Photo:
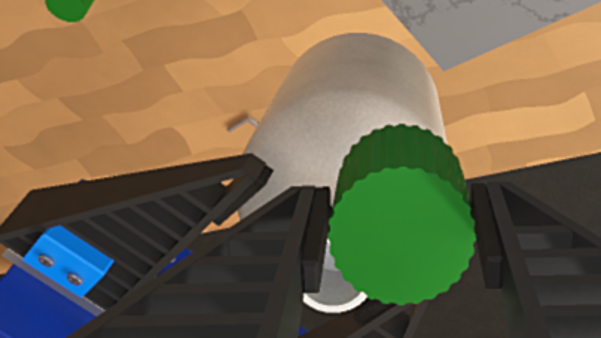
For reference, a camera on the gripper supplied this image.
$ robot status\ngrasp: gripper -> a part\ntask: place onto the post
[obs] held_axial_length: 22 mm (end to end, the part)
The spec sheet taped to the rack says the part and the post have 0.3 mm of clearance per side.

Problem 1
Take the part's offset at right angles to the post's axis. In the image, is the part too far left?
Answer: No
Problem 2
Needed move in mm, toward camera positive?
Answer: -19.6 mm
